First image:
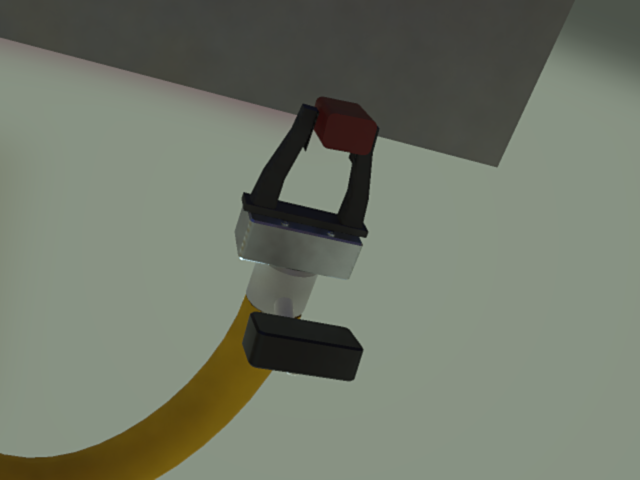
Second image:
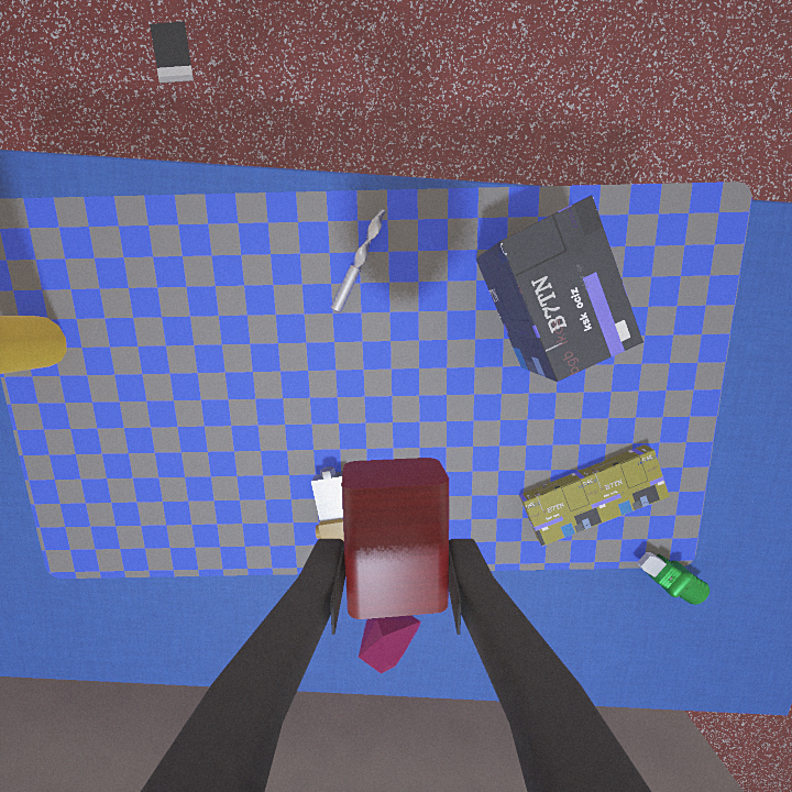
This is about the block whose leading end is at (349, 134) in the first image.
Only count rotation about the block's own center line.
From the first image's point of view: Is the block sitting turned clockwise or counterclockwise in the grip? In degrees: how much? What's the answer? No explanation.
4.8 degrees counterclockwise

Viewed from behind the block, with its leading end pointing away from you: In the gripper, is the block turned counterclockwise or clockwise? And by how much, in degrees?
4.8 degrees clockwise

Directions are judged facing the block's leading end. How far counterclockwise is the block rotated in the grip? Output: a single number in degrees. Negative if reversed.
4.8
